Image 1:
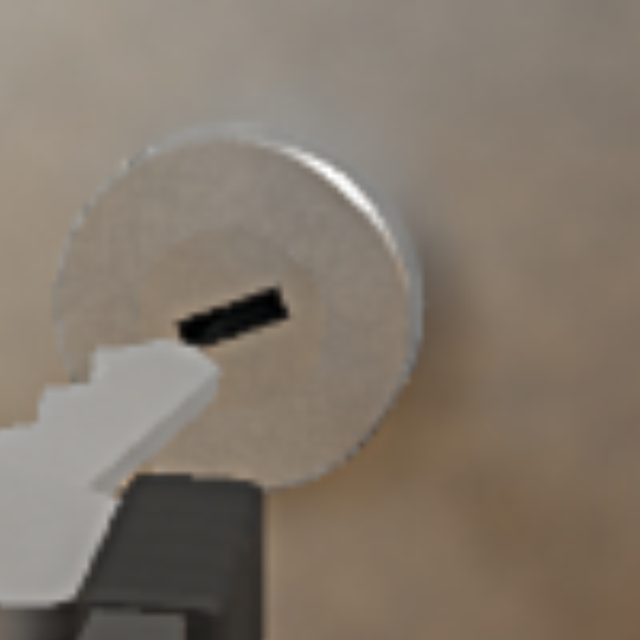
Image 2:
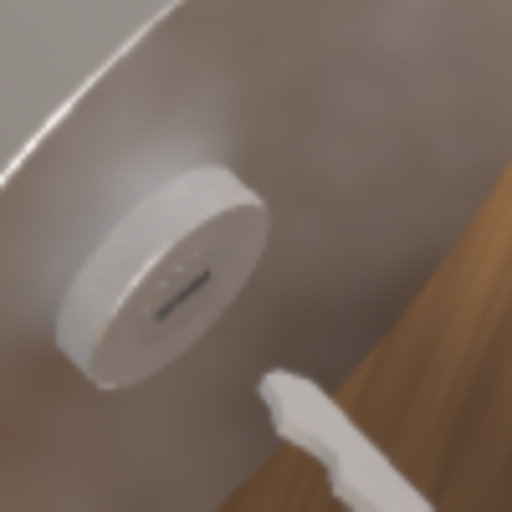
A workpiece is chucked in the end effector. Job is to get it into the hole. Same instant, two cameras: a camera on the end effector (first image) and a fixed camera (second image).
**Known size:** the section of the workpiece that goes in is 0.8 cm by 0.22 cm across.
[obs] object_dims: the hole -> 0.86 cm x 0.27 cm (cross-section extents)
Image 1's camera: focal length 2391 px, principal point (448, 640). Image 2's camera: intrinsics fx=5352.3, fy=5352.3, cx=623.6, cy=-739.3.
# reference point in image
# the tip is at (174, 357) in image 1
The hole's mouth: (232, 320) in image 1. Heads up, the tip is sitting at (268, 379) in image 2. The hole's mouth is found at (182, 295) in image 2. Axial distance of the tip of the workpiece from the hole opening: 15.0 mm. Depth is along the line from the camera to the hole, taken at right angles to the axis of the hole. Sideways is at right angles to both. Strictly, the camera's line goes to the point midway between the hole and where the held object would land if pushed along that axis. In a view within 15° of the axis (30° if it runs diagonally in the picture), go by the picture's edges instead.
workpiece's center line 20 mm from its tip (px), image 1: (80, 434)
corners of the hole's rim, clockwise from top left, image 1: (174, 321), (277, 285), (290, 318), (187, 354)
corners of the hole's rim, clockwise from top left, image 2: (154, 314), (210, 267), (210, 278), (155, 325)
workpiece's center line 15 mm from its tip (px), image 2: (353, 470)
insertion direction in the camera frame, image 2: [-0.71, -0.57, 0.41]
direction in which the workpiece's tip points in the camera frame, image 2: [-0.66, -0.58, 0.48]
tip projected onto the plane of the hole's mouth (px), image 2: (178, 293)
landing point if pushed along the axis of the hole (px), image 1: (217, 306)
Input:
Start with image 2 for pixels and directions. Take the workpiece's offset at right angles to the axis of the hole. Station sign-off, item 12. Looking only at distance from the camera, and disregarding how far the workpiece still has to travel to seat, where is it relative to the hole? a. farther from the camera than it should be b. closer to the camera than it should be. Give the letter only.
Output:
b
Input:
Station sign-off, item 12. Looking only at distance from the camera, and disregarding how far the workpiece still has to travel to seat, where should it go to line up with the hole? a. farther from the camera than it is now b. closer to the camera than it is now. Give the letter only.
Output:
a
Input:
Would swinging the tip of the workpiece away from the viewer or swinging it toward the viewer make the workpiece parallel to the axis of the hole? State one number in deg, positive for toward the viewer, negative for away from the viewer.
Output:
3
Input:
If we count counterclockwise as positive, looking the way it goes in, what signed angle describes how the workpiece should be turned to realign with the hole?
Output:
33°
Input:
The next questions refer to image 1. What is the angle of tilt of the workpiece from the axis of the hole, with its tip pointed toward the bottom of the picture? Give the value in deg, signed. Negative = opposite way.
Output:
1
